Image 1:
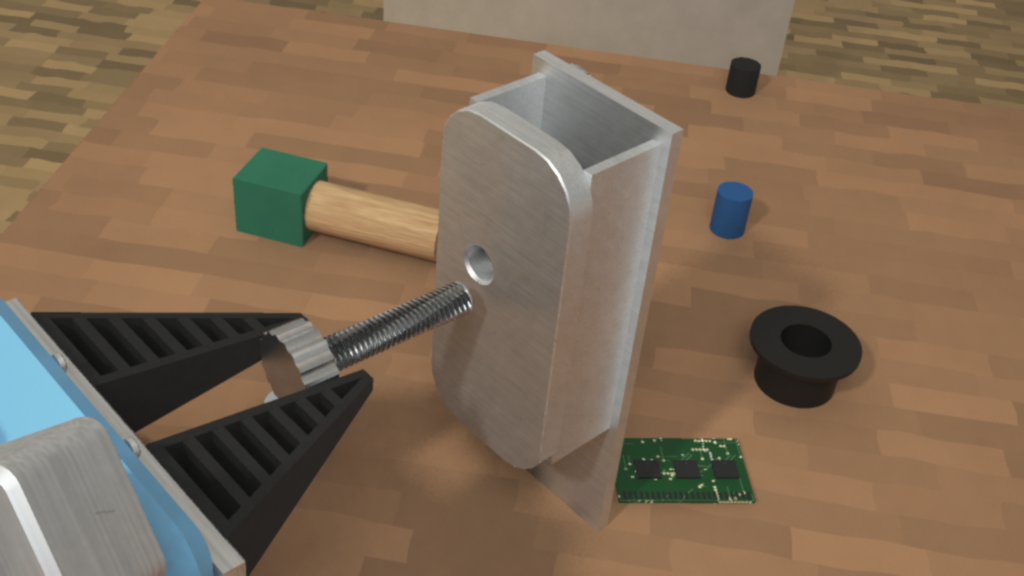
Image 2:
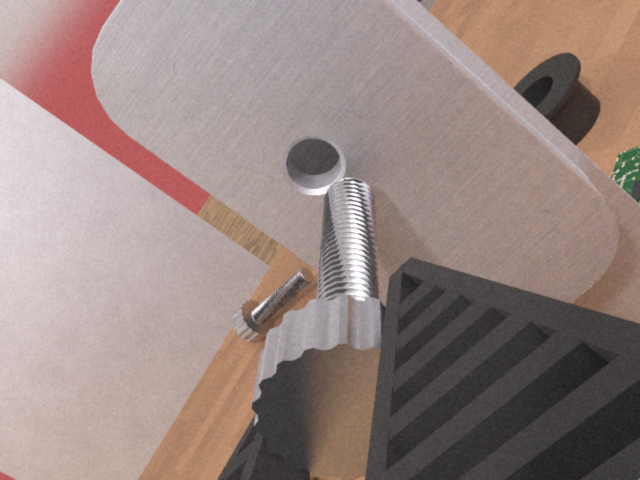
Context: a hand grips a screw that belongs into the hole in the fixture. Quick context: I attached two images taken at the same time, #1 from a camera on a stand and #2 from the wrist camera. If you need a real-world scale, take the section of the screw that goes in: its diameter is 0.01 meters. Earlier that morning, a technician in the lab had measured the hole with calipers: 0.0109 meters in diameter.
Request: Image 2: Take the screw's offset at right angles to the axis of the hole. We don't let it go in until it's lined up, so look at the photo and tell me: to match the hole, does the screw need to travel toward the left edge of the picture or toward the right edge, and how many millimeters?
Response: Toward the left edge, 7.0 mm
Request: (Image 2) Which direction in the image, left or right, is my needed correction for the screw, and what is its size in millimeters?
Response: Left, 7.0 mm
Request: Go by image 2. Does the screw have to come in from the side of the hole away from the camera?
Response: Yes
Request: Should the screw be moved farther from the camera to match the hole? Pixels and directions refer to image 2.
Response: No
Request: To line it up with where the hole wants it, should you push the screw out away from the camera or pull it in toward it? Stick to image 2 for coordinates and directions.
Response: Pull in
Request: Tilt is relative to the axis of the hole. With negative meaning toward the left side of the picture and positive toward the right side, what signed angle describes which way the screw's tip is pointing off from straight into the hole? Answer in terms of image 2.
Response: +1.9°
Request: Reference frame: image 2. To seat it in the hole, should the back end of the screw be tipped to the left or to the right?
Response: right
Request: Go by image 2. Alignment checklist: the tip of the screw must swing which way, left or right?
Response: left
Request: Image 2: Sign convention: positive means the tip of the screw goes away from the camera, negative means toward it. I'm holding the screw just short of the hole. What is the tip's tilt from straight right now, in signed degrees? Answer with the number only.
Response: -2.6
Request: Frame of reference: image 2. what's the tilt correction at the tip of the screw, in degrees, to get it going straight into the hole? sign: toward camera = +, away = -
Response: -2.6°
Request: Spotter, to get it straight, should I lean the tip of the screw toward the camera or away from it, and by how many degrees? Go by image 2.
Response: Away from the camera, 2.6°
